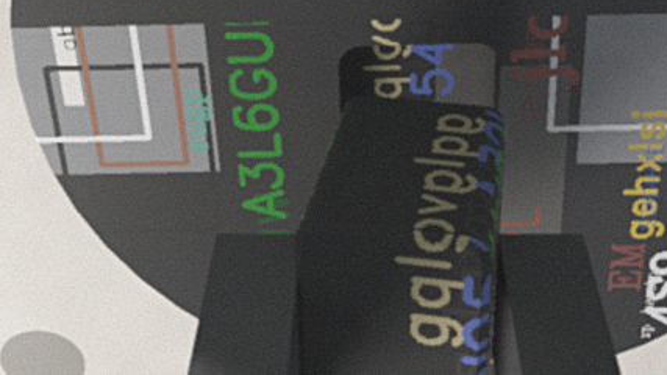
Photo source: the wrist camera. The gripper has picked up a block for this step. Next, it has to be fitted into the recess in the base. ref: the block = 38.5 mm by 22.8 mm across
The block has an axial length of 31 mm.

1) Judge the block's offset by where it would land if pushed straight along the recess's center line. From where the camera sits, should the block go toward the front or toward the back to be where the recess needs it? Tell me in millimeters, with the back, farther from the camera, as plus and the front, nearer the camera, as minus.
-2 mm
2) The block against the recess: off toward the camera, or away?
away
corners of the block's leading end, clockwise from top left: [352, 96], [500, 109], [487, 320], [352, 303]
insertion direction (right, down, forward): [0.00, -0.44, 0.90]
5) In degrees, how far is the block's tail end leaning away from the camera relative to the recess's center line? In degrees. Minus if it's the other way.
-5
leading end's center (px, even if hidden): [422, 212]
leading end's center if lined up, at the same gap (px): [422, 200]
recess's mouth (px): [419, 155]
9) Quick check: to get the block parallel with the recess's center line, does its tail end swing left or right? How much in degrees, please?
right, 10°
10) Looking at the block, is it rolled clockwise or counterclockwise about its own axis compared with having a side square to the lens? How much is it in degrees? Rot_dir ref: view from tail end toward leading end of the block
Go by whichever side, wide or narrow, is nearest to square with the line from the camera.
counterclockwise, 9°
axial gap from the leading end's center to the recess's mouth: 11 mm
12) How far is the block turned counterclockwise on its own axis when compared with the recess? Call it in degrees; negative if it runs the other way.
-1
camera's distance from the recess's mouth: 16.6 cm
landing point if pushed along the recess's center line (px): [419, 166]
